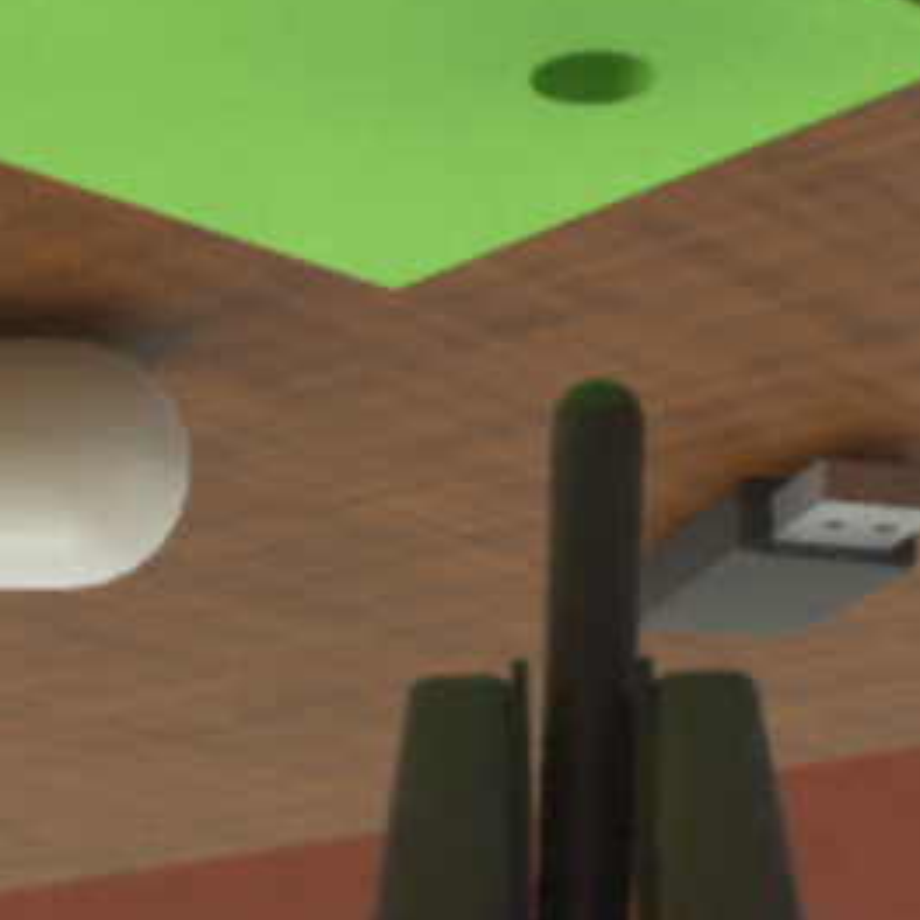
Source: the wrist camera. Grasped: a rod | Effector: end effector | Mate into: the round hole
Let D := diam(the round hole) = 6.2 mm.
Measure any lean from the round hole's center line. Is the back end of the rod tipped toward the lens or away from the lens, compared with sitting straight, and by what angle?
Away from the lens, 3°
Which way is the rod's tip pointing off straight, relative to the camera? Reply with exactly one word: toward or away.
toward
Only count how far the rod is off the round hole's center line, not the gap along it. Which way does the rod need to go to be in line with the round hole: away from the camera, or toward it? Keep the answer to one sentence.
It needs to go toward the camera.
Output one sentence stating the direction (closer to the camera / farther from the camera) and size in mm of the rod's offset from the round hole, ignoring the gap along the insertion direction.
The rod is 3.5 mm farther from the camera.
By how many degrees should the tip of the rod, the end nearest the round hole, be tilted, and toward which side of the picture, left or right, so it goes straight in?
2° to the left
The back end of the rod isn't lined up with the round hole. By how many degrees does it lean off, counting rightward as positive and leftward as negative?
-2°
